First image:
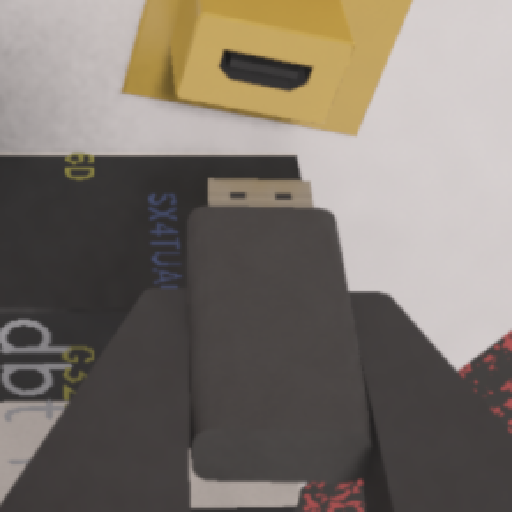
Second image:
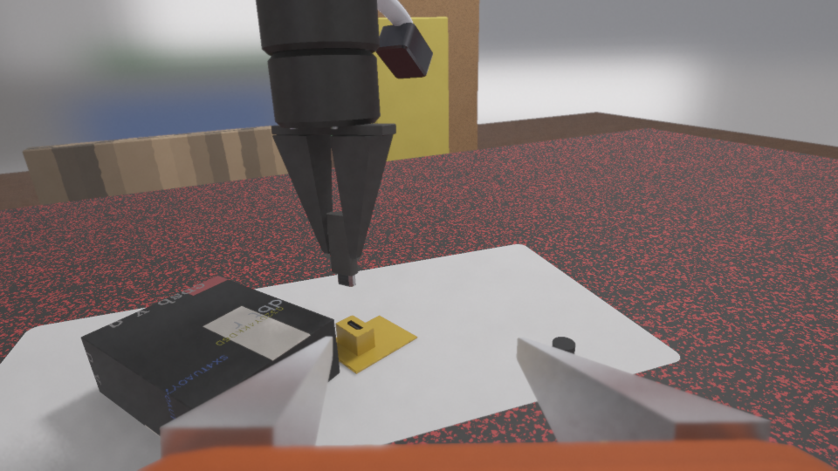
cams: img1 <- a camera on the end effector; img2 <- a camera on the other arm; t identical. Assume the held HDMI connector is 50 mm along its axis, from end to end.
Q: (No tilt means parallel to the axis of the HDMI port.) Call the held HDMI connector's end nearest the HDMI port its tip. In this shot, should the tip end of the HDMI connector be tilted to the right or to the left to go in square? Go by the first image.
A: It should be tilted to the left.
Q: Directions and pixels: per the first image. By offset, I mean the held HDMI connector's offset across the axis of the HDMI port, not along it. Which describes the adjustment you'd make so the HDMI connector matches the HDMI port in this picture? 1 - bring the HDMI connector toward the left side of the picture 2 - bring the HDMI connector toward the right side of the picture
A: 2
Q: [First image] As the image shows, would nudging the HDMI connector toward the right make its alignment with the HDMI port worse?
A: No
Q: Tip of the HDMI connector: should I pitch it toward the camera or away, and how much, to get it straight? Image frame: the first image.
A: Toward, 5°
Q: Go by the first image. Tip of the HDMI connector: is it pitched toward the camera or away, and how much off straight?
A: Away, 5°
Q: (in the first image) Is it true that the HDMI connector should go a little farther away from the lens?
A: Yes
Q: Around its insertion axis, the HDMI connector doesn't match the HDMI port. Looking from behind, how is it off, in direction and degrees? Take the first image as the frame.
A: Counter-clockwise by 13°
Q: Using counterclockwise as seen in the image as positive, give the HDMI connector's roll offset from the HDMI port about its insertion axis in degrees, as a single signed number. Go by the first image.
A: 13
